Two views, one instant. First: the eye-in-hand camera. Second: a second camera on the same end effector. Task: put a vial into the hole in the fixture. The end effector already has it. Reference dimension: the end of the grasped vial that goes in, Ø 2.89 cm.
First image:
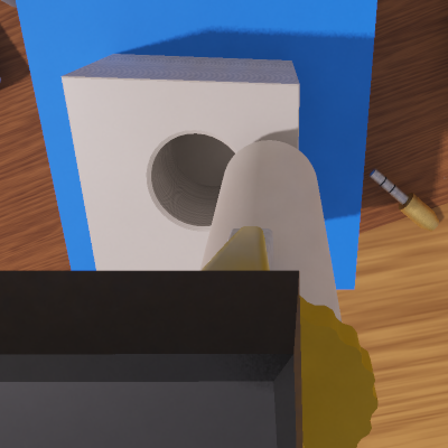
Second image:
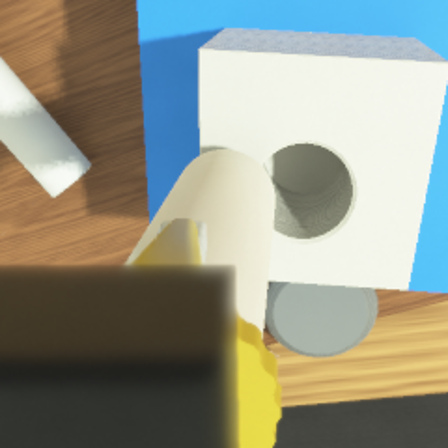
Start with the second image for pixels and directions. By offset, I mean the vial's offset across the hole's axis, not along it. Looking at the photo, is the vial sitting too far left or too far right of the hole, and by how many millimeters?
Too far left, 22.0 mm
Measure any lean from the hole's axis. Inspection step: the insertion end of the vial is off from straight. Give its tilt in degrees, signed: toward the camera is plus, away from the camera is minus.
-2°
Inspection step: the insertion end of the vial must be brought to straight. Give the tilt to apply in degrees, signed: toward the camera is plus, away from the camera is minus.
2°
